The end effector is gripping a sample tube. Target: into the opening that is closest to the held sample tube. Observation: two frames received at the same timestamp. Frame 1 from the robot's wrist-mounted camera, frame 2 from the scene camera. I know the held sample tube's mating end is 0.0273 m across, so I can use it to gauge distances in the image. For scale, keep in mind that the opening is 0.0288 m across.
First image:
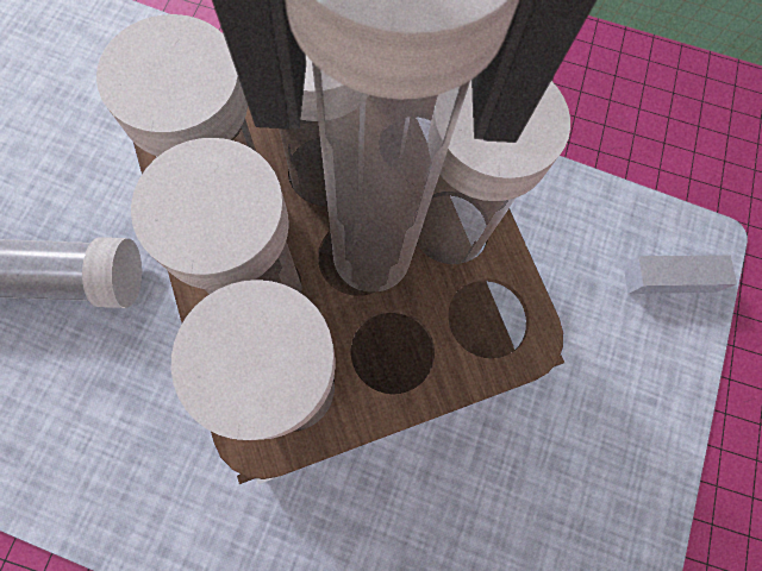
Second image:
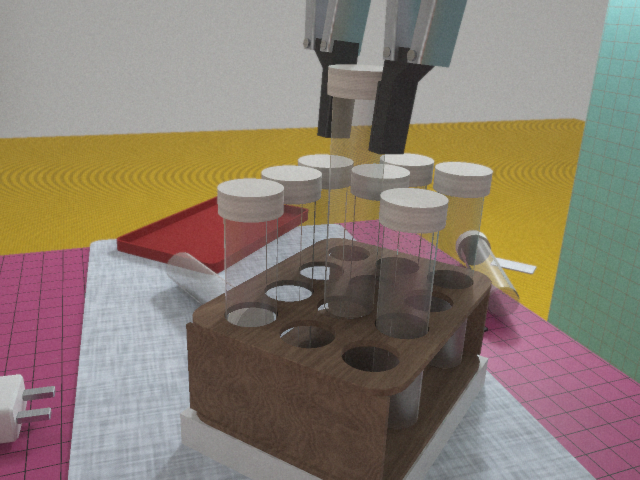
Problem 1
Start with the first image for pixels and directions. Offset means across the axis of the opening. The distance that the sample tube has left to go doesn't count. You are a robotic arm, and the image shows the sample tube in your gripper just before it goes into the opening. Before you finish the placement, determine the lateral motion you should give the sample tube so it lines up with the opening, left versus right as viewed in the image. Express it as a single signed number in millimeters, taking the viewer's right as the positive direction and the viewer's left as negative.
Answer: -4.9 mm
